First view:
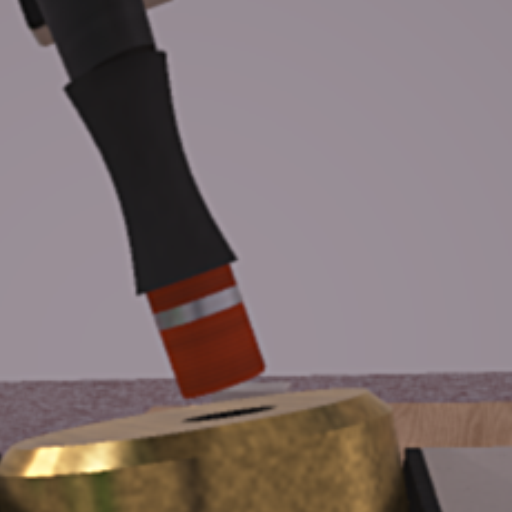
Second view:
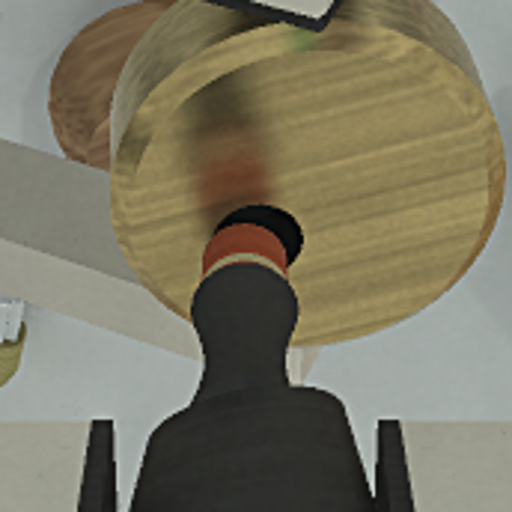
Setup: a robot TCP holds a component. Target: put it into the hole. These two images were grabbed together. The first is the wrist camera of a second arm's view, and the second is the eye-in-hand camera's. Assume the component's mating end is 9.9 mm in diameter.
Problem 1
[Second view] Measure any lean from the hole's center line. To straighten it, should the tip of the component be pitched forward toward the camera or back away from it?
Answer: The tip should be pitched forward toward the camera.
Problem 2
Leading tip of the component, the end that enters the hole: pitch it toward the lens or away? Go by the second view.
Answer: Toward the lens
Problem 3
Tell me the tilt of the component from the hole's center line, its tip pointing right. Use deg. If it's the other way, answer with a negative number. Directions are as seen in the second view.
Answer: 3
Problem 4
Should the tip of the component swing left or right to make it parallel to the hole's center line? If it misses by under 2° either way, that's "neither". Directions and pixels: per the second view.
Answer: left
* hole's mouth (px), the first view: (229, 414)
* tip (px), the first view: (224, 384)
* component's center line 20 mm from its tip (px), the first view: (164, 212)
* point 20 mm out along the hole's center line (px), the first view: (200, 238)
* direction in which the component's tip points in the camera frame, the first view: [0.33, 0.94, 0.07]
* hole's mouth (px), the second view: (257, 242)
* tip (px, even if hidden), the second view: (244, 260)
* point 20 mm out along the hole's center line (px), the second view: (271, 350)
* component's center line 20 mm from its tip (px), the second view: (244, 345)
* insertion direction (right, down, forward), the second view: [-0.04, -0.61, 0.79]
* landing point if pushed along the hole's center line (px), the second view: (242, 242)
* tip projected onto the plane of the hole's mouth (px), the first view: (229, 415)
